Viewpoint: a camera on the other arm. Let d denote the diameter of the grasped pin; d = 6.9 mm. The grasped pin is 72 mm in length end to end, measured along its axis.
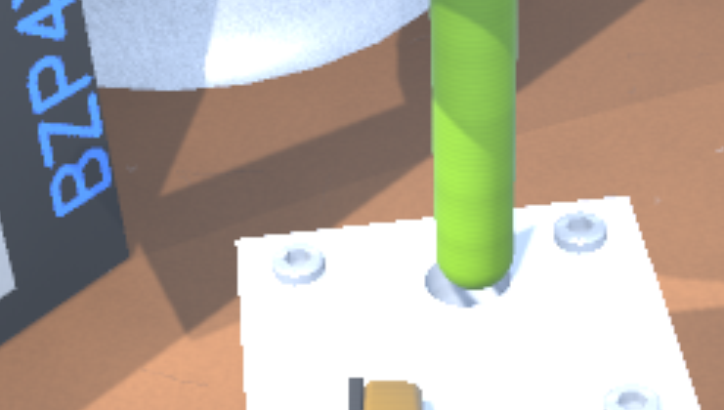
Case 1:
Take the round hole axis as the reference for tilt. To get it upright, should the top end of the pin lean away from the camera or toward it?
away
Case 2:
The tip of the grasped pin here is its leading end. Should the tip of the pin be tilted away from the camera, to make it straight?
No
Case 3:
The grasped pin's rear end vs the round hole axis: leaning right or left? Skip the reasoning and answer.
Right
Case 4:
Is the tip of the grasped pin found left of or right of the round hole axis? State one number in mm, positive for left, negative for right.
-0.6
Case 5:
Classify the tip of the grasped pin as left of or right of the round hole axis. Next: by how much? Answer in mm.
0.6 mm right
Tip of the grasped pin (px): (474, 280)
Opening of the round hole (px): (467, 279)
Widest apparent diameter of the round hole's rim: 87 px
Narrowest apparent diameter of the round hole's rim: 55 px
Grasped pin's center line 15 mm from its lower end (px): (474, 144)
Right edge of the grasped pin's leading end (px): (492, 279)
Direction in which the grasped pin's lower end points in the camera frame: [0.03, 0.78, 0.63]
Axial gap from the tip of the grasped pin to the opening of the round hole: 0.2 mm
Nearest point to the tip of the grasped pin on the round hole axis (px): (467, 277)
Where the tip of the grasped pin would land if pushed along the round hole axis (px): (474, 281)
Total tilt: 2 degrees
